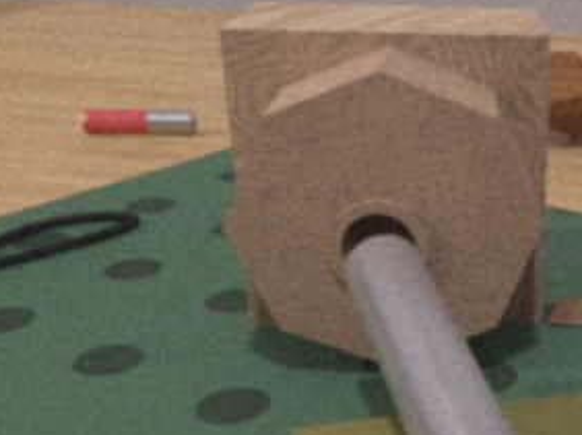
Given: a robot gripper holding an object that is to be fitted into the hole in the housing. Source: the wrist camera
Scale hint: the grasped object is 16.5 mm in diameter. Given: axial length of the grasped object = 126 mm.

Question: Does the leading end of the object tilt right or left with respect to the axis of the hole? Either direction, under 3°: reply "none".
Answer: left
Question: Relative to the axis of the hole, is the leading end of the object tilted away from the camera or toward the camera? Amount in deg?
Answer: toward, 6°
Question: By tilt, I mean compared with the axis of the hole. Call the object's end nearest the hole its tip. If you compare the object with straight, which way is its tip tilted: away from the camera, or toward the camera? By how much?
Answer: Toward the camera, 6 degrees
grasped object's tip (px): [382, 268]
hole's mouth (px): [378, 248]
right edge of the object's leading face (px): [418, 269]
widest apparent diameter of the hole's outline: 76 px
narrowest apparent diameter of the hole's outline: 68 px
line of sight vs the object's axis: 34°
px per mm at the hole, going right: 4.5
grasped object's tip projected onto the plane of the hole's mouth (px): [386, 247]
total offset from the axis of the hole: 1.7 mm
